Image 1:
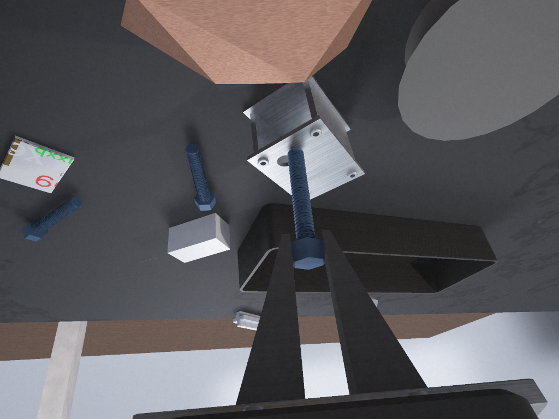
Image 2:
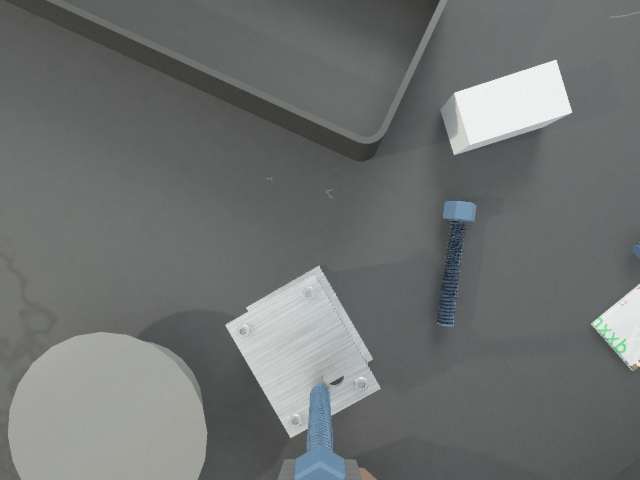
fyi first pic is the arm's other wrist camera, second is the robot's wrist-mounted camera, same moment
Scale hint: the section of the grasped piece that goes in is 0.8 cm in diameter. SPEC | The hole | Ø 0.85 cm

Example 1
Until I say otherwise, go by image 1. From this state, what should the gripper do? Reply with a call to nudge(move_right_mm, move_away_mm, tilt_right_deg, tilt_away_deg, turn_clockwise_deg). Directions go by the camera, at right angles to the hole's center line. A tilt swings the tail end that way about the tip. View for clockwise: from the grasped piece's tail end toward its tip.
nudge(-5.5, 6.0, 3, 0, 0)
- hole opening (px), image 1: (285, 161)
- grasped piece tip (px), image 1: (295, 153)
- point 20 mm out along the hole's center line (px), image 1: (290, 193)
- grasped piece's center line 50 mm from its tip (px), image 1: (307, 247)
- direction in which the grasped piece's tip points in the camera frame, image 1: [-0.08, -0.84, 0.53]
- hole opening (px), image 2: (333, 376)
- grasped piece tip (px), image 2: (319, 394)
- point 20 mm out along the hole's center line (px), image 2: (332, 399)
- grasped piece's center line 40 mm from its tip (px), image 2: (319, 452)
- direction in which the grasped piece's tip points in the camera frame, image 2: [0.00, -0.02, 1.00]
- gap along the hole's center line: 1 mm
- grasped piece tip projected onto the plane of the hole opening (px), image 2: (320, 392)
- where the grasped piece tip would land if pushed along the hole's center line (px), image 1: (295, 150)
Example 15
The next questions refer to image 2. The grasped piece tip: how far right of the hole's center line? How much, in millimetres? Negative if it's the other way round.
-5
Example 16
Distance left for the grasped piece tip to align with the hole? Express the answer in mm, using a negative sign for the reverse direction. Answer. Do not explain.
-5
